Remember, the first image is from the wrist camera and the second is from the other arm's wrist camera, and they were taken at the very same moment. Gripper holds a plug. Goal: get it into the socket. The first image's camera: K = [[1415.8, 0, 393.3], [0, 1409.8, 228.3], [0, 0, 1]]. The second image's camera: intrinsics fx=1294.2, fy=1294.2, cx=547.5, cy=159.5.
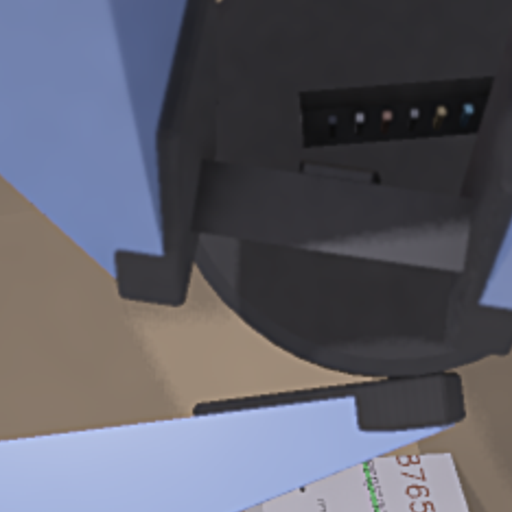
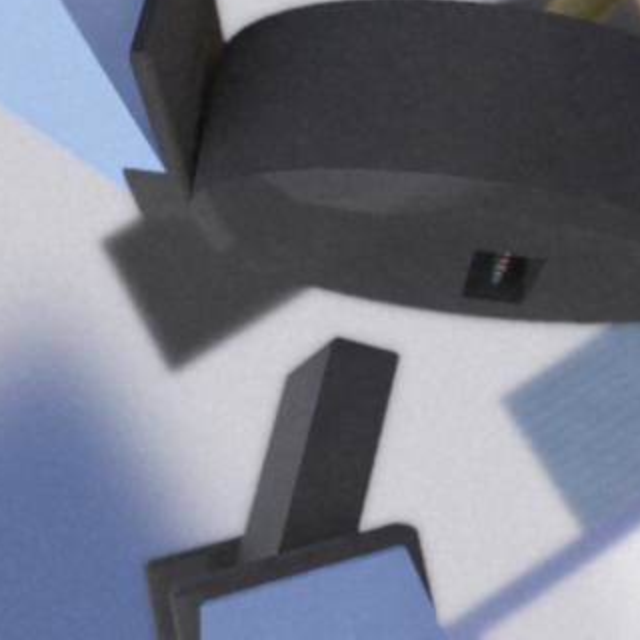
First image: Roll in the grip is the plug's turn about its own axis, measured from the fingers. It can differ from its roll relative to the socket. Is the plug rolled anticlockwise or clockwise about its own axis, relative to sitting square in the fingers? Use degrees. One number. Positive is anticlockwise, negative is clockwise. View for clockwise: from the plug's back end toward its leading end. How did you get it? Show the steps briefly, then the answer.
Across its leading end, its midline runs from [342, 251] to [350, 197]
Square in the fingers, that would run from [342, 251] to [351, 197]
So it's rolled about 0°
Answer: 0
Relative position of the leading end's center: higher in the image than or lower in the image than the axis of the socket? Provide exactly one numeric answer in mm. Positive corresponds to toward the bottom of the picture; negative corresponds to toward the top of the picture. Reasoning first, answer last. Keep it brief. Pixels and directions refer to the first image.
Leading end at [346, 224], socket at [401, 111]
Gap along the axis ≈ 10.3 mm
Pushed straight in, it lands at [346, 236]
Its miss has a component of 124.9 px toward the bottom of the picture
Scale that way ≈ 9.14 px/mm
Offset = 124.9 / 9.14 = 13.7 mm
Answer: +13.7
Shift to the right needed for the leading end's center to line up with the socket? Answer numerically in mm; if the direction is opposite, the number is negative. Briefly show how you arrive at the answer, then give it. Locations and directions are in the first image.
Leading end at [346, 224], socket at [401, 111]
Gap along the axis ≈ 10.3 mm
Pushed straight in, it lands at [346, 236]
Its miss has a component of 55.1 px to the left
Scale that way ≈ 9.29 px/mm
Offset = 55.1 / 9.29 = 5.9 mm
Answer: +5.9
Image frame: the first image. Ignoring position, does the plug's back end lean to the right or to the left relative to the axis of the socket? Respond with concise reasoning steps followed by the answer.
Leading end at [346, 224]
20 mm back along its center line: [335, 217]
If it were straight, that would be at [348, 195]
The difference has a component of 13.1 px to the left
At about 11.68 px/mm, that's 13.1 / 11.68 = 1.1 mm
Its back end leans asin(1.1 / 20) = 3° that way, so its leading end points to the right
Answer: left
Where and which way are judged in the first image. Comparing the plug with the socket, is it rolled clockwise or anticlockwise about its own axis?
clockwise
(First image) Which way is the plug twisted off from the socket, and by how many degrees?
Clockwise, 14°
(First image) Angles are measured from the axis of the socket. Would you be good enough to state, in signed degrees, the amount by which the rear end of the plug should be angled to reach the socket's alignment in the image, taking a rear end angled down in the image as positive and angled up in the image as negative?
-5°
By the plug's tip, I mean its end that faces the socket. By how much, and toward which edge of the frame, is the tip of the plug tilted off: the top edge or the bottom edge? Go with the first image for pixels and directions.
5° toward the top edge
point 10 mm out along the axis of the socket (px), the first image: [406, 91]
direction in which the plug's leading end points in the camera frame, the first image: [0.02, 0.03, 1.00]
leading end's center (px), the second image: [339, 362]
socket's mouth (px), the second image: [500, 279]
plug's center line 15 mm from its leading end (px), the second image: [293, 543]
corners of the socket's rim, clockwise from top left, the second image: [474, 249], [547, 259], [521, 305], [460, 297]
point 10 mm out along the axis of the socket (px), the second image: [487, 387]
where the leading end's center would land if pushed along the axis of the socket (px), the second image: [358, 243]
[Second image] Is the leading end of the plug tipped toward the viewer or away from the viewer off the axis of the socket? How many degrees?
away, 4 deg
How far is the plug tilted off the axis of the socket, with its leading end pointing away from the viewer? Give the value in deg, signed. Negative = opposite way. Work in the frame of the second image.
+4
